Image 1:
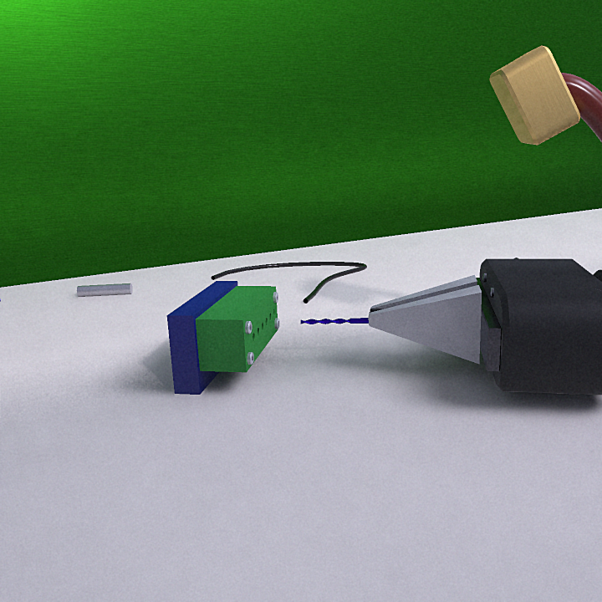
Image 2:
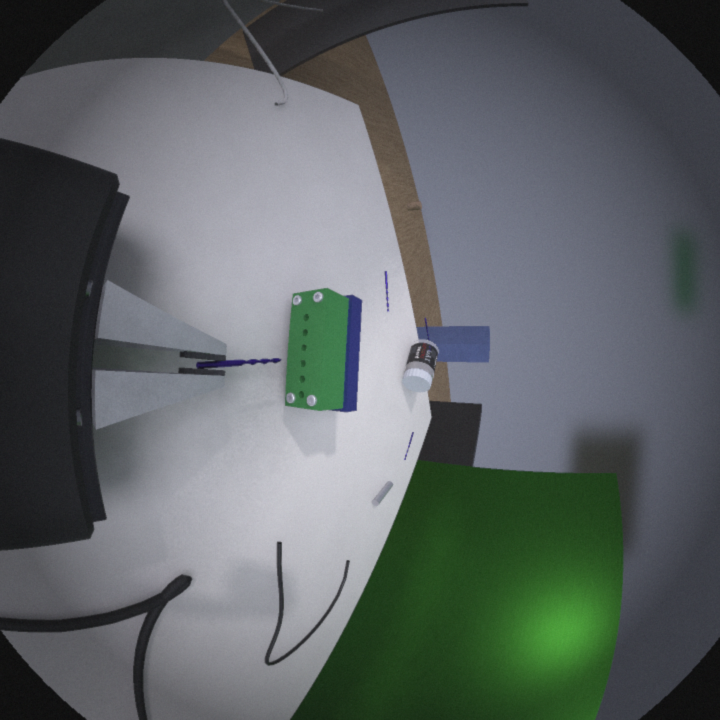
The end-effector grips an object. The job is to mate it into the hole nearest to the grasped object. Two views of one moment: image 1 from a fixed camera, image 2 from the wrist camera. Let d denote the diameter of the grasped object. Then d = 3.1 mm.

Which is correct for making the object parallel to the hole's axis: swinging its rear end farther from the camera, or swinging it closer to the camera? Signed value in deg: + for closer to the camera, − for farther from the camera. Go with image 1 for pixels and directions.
+6
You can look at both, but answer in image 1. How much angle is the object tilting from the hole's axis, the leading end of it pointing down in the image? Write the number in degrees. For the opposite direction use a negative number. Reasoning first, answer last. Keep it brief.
Leading end at x=300, y=321
30 mm back along its center line: x=354, y=320
If it were straight, that would be at x=354, y=322
The difference has a component of 1.9 px up in the image
At about 1.81 px/mm, that's 1.9 / 1.81 = 1.0 mm
Its rear end leans asin(1.0 / 30) = 2° that way, so its leading end points down in the image
Final answer: +2
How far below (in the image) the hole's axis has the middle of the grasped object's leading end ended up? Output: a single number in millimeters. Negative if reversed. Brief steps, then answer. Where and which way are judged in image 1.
Leading end at x=300, y=321, hole at x=266, y=321
Gap along the axis ≈ 19.7 mm
Pushed straight in, it lands at x=266, y=321
Its miss has a component of 0.2 px up in the image
Scale that way ≈ 1.77 px/mm
Offset = 0.2 / 1.77 = 0.1 mm
Final answer: -0.1
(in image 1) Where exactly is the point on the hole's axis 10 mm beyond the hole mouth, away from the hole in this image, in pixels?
x=283, y=321
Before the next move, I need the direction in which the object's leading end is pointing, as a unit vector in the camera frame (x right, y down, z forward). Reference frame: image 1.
[-1.00, 0.02, 0.07]
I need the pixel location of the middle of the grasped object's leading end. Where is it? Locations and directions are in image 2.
x=279, y=360
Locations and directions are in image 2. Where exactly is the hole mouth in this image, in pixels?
x=302, y=363
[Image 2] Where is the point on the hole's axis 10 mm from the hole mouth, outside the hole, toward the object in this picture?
x=291, y=362
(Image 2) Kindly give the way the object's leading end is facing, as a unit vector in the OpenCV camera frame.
[0.47, -0.06, 0.88]
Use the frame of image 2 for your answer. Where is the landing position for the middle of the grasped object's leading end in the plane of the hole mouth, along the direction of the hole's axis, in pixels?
x=303, y=363
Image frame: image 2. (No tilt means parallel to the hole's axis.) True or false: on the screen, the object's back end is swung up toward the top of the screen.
False
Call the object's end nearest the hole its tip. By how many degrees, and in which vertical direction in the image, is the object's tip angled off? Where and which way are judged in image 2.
7° up
